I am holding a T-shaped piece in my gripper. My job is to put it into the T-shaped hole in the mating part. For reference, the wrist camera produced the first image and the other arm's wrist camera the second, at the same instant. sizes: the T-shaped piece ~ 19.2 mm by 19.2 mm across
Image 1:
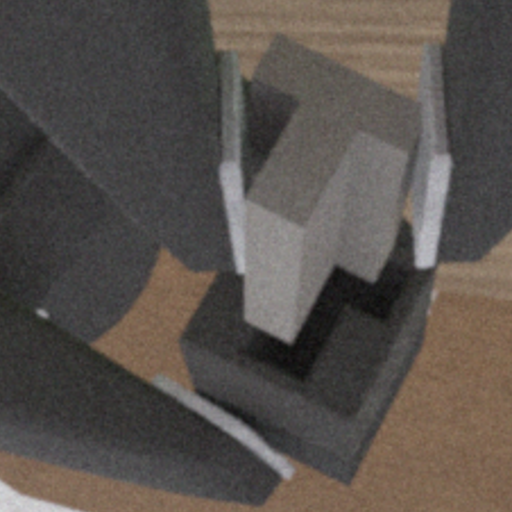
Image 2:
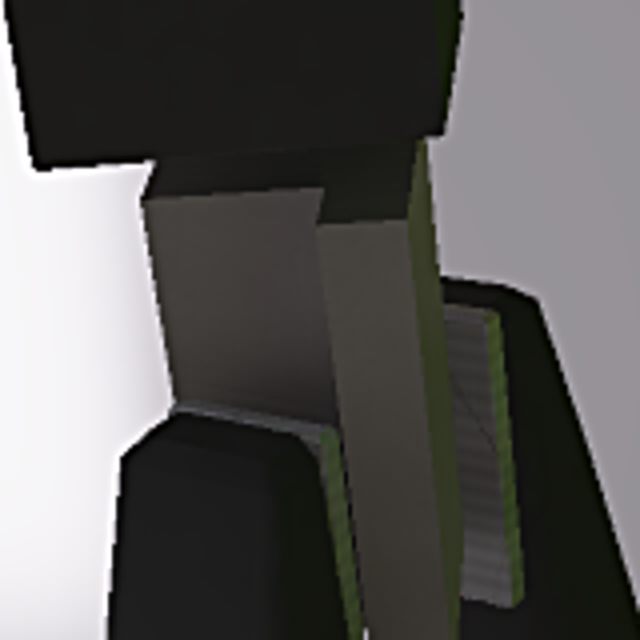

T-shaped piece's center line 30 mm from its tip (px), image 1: [311, 173]
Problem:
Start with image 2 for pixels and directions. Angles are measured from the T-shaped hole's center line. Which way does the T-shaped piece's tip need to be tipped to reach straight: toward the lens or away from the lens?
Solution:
Away from the lens, by 5°.
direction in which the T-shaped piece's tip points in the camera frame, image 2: [-0.15, -0.87, -0.47]
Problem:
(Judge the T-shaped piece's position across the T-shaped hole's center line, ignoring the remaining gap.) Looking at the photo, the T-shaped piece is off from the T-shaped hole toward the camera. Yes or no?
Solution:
Yes
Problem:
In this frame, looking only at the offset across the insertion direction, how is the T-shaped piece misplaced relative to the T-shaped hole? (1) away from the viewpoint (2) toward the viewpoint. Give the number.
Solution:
2
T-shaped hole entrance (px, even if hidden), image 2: [261, 93]
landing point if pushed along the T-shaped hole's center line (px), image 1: [301, 289]
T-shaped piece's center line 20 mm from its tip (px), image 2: [312, 413]
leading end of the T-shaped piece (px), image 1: [300, 273]
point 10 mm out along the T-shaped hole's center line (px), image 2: [278, 226]
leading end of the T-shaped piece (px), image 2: [280, 169]
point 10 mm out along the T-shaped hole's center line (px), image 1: [307, 269]
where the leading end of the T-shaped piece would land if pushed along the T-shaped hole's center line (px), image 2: [270, 100]
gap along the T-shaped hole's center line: 5.1 mm
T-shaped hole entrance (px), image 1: [309, 299]
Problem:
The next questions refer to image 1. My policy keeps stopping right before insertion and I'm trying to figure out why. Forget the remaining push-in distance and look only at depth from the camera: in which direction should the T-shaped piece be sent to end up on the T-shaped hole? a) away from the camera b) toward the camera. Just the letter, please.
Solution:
b
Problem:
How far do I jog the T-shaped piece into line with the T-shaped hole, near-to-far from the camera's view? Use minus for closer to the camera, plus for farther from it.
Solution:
-1.7 mm
